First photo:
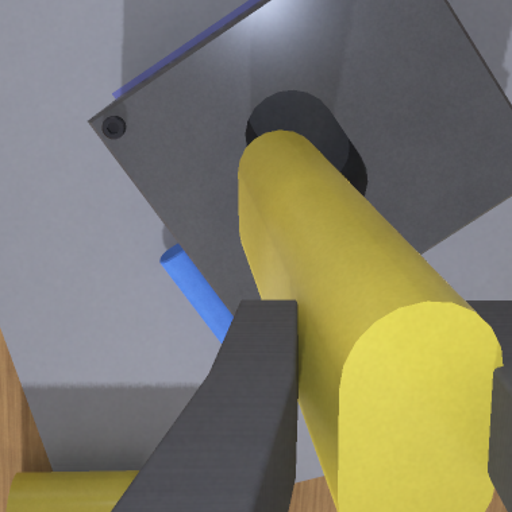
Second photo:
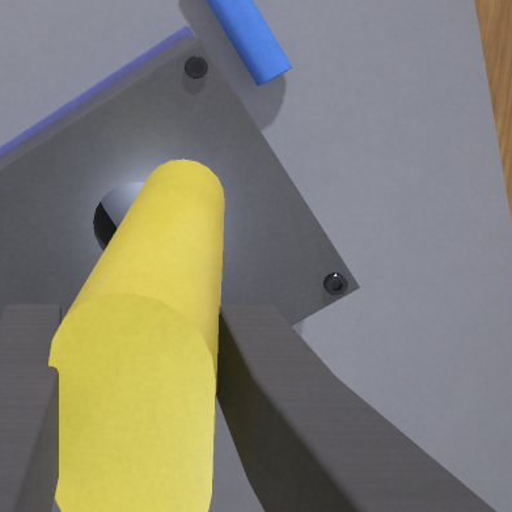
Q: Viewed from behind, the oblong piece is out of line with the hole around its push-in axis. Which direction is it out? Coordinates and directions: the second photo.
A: Clockwise

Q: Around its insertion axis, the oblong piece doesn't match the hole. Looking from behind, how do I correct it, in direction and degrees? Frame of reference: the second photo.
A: Counter-clockwise by 34°

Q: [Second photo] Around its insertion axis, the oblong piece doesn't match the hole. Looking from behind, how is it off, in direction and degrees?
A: Clockwise by 34°

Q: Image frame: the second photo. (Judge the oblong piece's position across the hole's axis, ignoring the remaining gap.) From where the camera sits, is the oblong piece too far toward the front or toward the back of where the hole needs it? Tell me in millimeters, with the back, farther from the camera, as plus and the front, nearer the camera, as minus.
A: -7.1 mm

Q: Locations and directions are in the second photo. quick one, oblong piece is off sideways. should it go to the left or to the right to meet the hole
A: to the left

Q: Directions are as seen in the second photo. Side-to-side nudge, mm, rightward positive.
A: -9.6 mm

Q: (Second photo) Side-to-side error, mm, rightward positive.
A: 9.6 mm

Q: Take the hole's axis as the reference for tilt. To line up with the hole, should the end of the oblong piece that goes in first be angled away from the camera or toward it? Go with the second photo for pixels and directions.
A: toward

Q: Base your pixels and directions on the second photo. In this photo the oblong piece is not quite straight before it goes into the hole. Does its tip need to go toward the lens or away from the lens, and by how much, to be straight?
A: Toward the lens, 3°

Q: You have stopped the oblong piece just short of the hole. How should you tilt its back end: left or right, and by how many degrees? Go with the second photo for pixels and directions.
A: Right, 8°

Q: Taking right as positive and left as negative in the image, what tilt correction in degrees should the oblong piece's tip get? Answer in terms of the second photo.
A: -8°

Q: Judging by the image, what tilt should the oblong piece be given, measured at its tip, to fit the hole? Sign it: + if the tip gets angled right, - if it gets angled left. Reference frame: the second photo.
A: -8°
